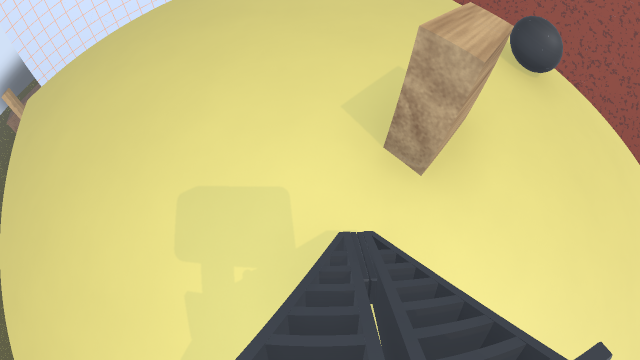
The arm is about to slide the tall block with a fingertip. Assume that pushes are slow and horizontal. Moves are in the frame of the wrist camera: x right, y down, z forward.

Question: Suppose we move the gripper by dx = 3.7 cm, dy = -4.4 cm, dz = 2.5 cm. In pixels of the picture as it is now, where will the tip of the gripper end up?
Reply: (420, 143)

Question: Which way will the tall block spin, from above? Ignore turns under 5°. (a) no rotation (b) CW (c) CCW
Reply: a
